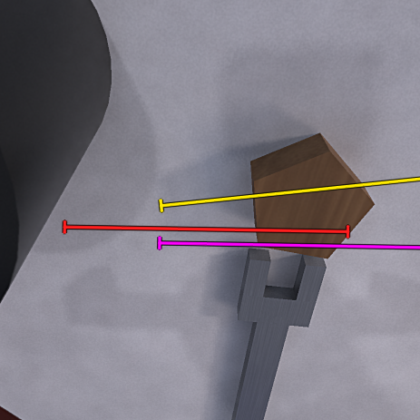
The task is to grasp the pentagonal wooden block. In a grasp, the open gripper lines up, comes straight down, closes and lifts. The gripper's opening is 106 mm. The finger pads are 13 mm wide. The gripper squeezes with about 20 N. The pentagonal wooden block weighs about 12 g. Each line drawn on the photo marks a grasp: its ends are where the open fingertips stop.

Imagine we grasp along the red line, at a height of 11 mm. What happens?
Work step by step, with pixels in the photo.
Open fingertips: (64, 226) and (347, 231)
Way in: a finger hits the pentagonal wooden block at (355, 225).
Answer: A finger hits the pentagonal wooden block on the way in.
